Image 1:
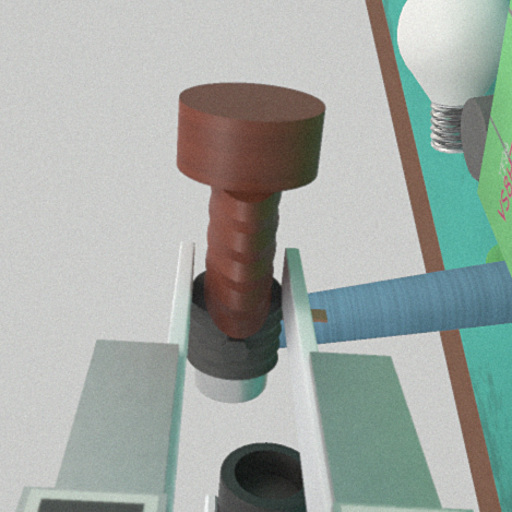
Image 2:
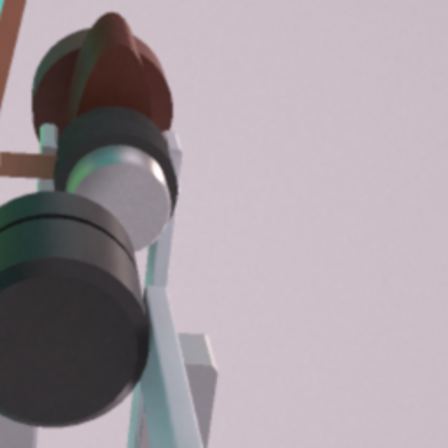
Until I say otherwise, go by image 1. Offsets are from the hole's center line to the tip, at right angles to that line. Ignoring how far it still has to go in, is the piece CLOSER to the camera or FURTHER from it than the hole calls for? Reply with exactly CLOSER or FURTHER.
CLOSER
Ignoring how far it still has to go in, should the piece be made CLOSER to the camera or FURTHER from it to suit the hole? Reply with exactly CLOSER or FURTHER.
FURTHER
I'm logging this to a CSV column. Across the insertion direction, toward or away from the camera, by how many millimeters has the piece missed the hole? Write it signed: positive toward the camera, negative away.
2.1
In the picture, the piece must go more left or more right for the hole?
More right
